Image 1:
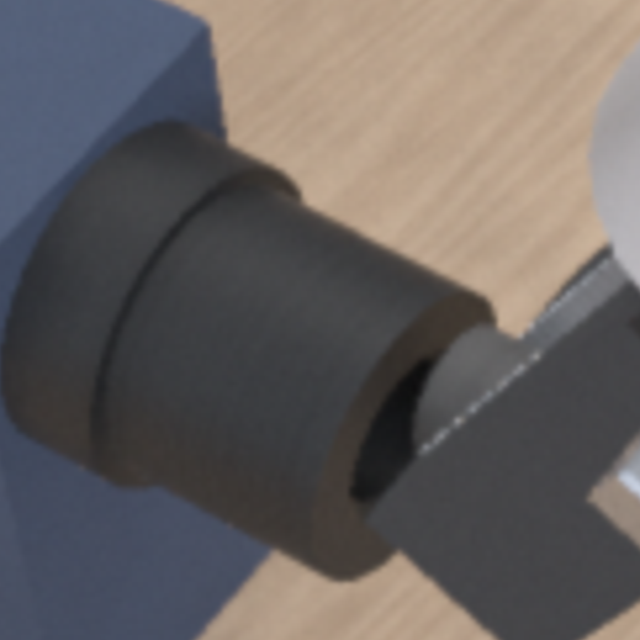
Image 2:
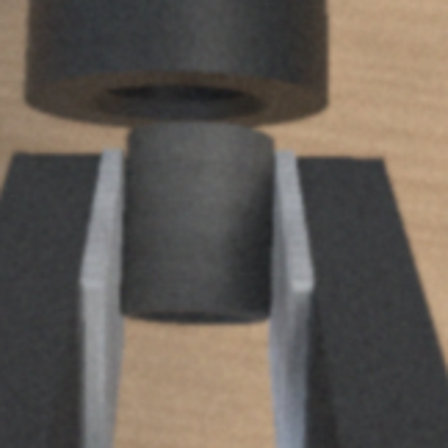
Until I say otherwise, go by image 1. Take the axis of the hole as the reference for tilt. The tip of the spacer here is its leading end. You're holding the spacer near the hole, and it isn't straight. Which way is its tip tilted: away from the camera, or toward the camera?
away
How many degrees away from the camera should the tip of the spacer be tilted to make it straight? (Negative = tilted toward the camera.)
-3°
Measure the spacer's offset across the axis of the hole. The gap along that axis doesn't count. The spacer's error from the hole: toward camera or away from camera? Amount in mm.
Toward camera, 5.5 mm.
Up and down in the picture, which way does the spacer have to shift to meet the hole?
Down
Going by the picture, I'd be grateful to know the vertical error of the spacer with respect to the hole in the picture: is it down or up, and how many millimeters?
Up, 6.2 mm
